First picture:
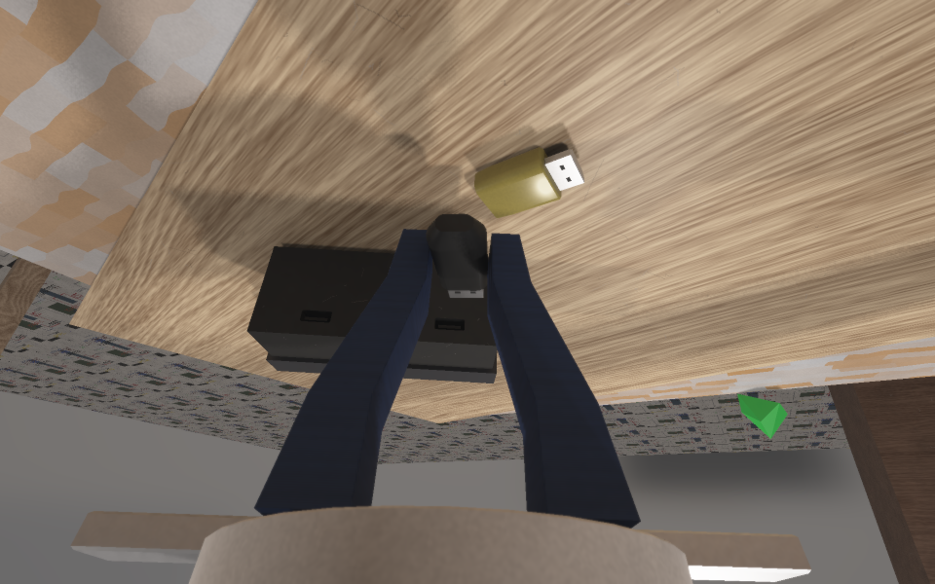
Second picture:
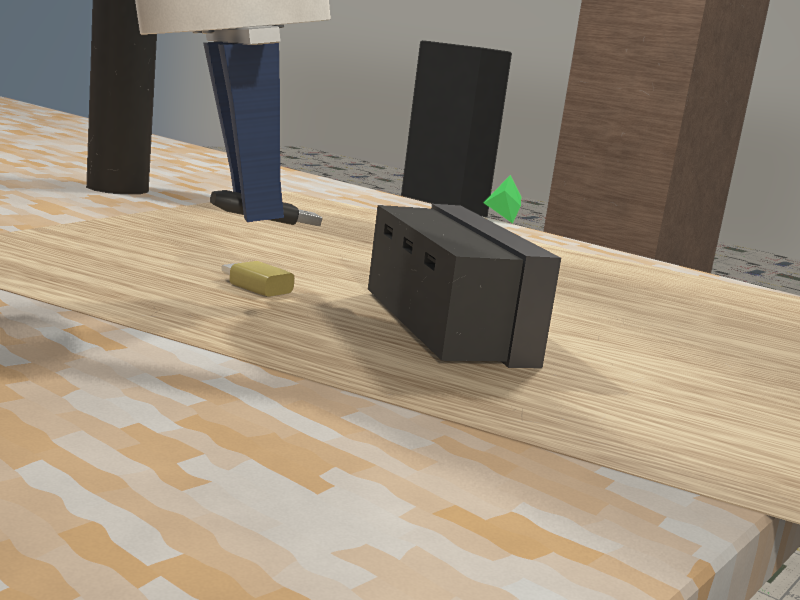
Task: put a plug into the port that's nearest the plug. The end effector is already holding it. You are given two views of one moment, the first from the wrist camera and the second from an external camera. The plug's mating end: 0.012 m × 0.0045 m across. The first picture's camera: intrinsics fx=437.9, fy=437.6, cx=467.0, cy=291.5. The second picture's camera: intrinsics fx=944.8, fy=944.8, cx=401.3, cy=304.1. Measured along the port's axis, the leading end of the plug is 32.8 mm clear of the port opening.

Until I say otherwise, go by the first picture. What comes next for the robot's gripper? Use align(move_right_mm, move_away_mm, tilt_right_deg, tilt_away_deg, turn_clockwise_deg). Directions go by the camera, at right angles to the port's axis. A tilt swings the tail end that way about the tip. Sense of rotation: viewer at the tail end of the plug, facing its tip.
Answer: align(-6.2, 2.5, 5, 9, 1)
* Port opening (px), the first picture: [449, 324]
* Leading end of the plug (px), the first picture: [466, 292]
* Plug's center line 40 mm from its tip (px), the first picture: [457, 240]
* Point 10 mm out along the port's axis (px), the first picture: [449, 313]
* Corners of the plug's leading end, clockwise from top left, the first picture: [450, 286], [483, 286], [483, 298], [449, 298]
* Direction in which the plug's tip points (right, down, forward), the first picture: [0.06, 0.35, 0.94]
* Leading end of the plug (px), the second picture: [317, 219]
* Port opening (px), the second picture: [388, 231]
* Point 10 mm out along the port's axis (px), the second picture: [367, 230]
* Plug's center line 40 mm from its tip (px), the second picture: [234, 202]
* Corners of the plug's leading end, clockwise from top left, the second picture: [314, 212], [322, 217], [320, 227], [312, 221]
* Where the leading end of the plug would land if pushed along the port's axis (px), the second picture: [384, 223]
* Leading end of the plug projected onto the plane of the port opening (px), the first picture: [464, 330]

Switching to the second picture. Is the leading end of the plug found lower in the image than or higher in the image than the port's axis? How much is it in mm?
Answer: Higher, 3.4 mm

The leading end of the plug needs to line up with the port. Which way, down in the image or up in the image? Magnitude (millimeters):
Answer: Down, 3.4 mm
